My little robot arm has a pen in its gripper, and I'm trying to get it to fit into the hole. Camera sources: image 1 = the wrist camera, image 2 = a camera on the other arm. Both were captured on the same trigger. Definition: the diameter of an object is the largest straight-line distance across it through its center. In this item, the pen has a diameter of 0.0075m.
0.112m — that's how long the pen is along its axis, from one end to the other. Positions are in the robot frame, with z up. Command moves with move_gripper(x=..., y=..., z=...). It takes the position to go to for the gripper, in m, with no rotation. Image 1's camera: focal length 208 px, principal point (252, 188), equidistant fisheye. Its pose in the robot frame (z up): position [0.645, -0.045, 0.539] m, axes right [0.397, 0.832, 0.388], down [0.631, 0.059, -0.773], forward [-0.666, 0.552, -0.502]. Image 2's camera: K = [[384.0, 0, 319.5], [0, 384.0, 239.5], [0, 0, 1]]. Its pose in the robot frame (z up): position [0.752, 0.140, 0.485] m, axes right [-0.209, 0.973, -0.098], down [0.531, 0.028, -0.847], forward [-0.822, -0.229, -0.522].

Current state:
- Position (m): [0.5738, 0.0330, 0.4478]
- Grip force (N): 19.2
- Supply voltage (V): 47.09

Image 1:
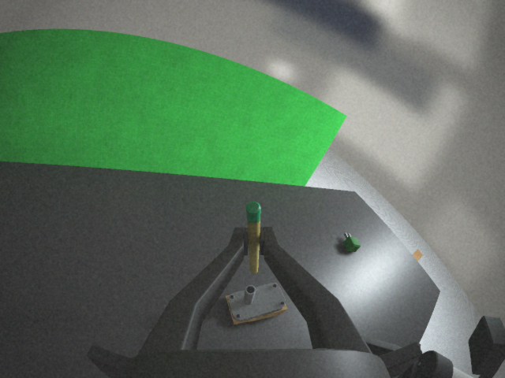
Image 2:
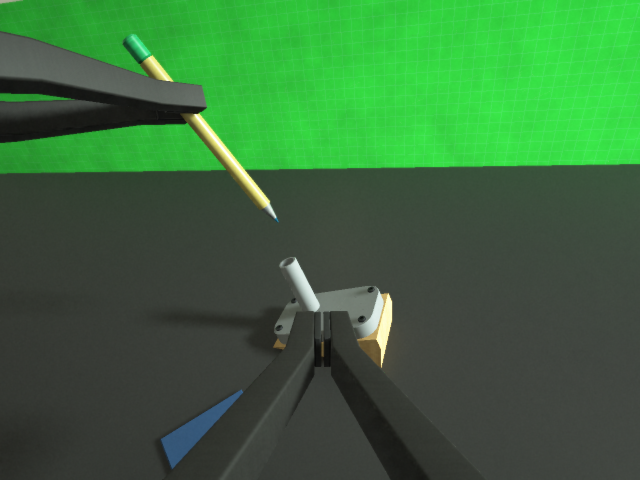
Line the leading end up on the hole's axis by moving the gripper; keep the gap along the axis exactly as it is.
move_gripper(x=0.5794, y=0.0293, z=0.4467)
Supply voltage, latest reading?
47.09 V
